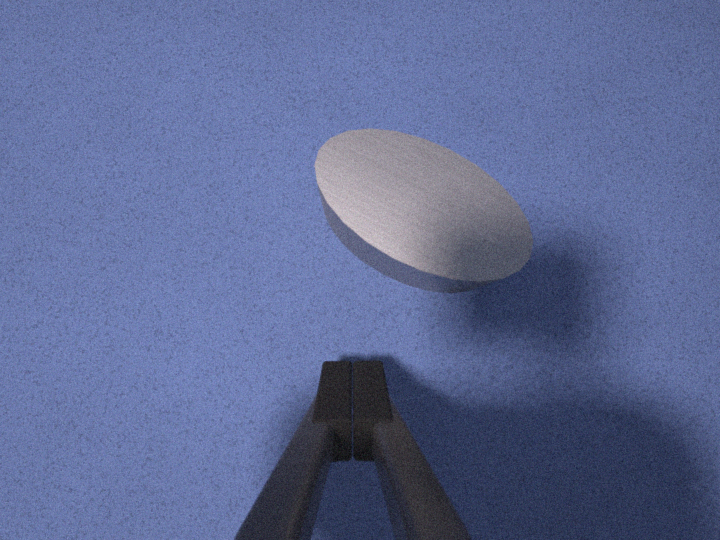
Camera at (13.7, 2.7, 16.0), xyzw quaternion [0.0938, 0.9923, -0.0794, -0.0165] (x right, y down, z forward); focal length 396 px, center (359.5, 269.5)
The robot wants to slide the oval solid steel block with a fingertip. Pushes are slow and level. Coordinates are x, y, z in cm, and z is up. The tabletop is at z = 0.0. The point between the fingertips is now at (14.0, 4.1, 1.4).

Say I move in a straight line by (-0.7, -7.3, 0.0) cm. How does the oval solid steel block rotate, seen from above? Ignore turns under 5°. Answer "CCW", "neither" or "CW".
CW

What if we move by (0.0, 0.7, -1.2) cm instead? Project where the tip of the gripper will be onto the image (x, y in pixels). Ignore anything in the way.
(356, 391)
